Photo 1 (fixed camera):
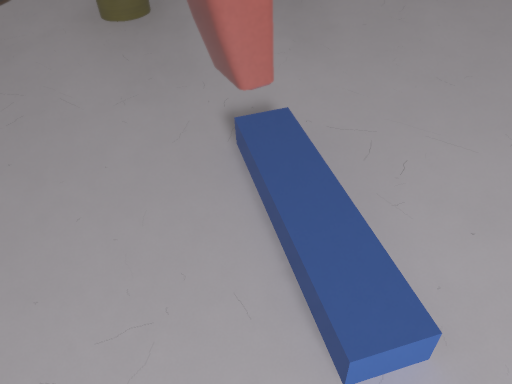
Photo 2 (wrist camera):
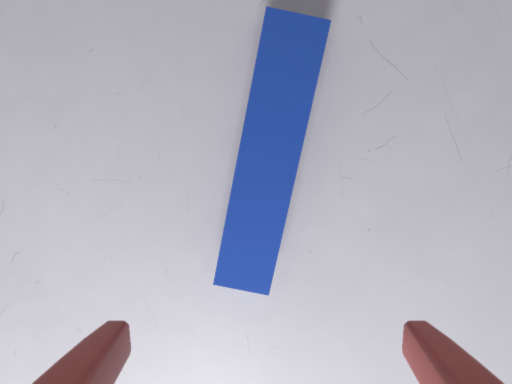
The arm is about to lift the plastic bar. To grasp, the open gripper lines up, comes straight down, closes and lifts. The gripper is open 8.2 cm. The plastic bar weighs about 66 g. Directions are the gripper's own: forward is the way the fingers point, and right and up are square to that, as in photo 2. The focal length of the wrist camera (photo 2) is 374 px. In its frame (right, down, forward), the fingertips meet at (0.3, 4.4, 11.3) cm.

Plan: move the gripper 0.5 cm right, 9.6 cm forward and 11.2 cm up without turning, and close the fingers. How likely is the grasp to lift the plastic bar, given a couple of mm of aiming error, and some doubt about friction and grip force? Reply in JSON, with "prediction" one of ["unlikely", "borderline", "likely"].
{"prediction": "borderline"}

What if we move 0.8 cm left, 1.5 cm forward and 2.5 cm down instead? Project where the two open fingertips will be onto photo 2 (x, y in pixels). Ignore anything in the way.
(127, 377) and (359, 377)

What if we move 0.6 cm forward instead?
(136, 326) and (396, 326)
